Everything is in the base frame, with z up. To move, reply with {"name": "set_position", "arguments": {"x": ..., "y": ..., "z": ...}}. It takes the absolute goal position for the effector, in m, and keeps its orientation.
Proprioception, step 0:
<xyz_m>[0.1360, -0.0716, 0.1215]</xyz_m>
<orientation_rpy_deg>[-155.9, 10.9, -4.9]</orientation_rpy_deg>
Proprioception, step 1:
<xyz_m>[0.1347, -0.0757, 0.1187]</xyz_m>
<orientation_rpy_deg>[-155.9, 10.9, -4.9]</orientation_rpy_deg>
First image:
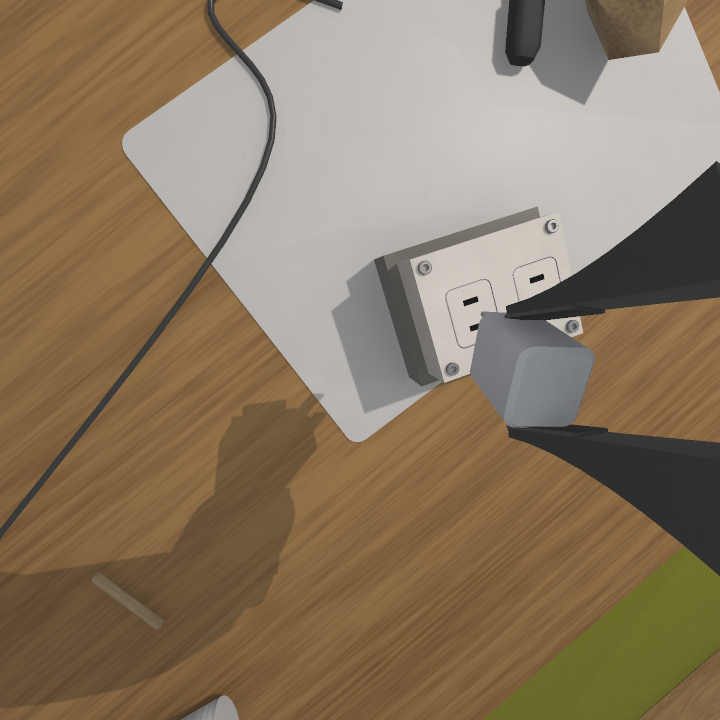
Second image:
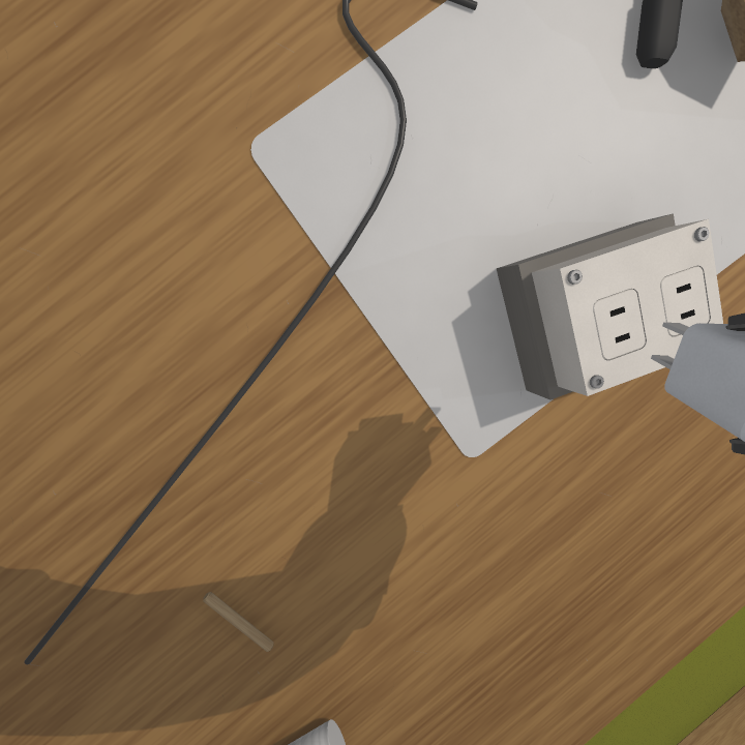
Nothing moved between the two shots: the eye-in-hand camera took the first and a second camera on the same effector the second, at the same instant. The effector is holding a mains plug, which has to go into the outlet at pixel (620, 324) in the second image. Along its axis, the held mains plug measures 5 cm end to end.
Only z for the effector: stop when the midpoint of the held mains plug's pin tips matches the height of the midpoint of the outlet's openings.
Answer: {"name": "set_position", "arguments": {"x": 0.1347, "y": -0.0757, "z": 0.0798}}
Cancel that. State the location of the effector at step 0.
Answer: [0.1360, -0.0716, 0.1215]
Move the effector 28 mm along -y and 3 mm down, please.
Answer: {"name": "set_position", "arguments": {"x": 0.1347, "y": -0.1037, "z": 0.1157}}
